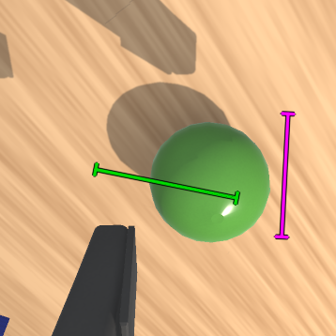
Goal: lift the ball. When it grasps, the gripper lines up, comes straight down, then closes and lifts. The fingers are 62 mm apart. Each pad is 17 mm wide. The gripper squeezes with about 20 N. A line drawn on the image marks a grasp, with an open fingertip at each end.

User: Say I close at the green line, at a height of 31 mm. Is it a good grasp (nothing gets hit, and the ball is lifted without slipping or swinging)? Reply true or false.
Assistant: false
